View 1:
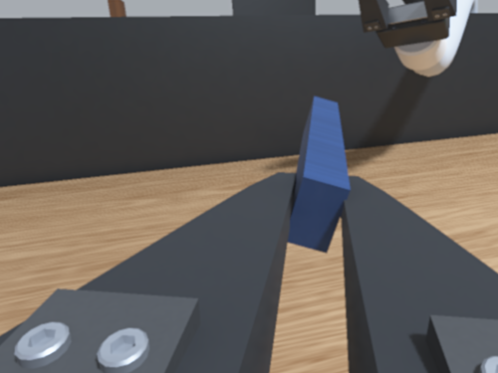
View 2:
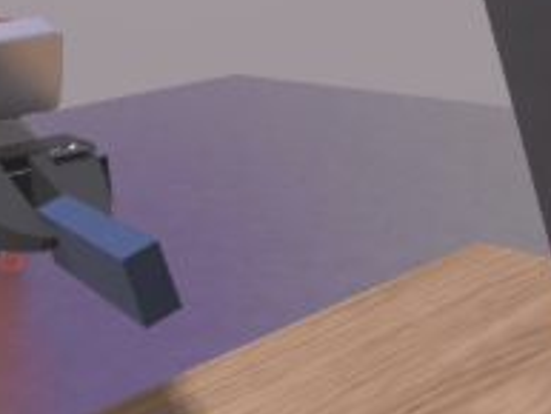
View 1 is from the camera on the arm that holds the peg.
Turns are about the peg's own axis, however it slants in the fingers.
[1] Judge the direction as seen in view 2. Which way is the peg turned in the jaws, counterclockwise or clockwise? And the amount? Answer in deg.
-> counterclockwise, 14°
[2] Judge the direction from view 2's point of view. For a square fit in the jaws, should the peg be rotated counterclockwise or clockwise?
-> clockwise
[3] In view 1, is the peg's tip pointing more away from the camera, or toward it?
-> away
